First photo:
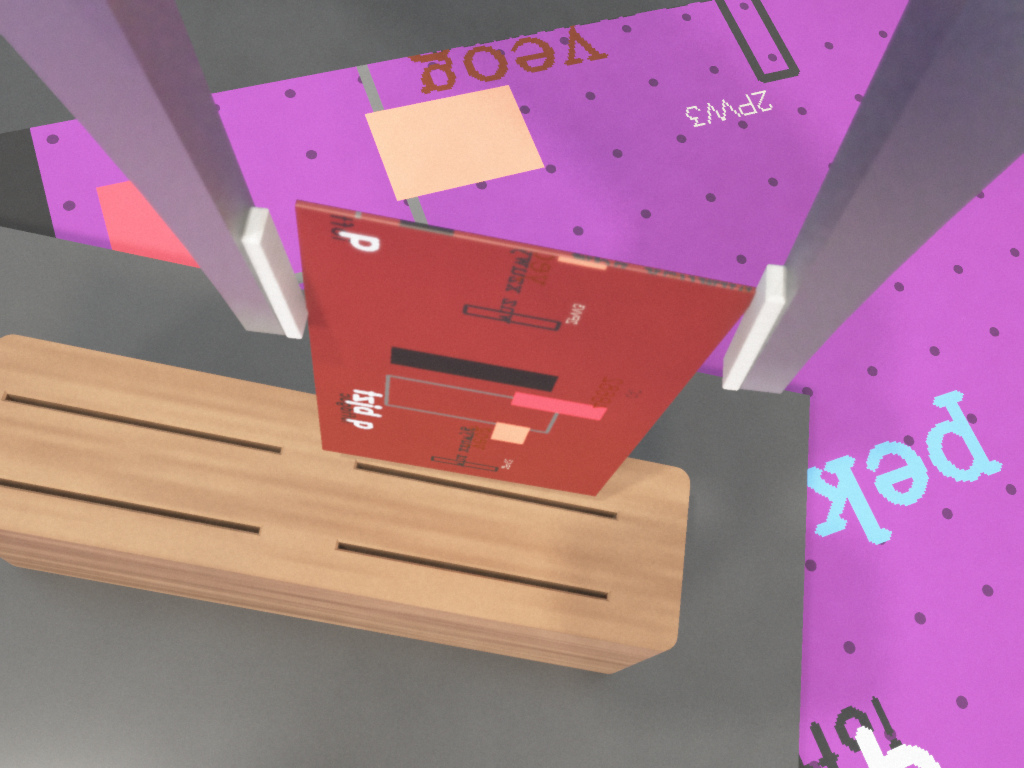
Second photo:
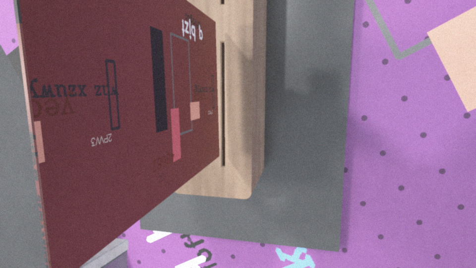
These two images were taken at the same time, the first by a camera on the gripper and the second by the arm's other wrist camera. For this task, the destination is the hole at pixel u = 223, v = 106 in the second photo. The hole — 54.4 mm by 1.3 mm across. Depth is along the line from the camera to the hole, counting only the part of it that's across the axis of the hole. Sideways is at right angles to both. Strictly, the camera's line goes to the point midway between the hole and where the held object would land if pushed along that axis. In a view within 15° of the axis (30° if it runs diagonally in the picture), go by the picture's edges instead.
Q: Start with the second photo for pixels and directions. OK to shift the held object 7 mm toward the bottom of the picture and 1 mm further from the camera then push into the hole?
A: Yes. It's already straight, so go ahead.
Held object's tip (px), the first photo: (460, 471)
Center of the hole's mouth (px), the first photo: (488, 490)
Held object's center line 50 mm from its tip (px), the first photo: (492, 371)
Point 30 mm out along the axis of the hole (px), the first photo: (510, 442)
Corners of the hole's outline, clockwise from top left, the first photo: (362, 462), (612, 511), (612, 517), (361, 468)
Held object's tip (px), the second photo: (216, 91)
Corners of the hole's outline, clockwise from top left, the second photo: (221, 44), (224, 44), (224, 164), (222, 163)
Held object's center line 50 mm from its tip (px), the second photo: (158, 92)
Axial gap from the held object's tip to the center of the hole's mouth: 9 mm
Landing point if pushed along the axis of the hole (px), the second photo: (222, 90)
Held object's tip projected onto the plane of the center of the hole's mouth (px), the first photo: (456, 484)
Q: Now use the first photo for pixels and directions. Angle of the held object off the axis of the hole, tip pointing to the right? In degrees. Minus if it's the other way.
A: 0
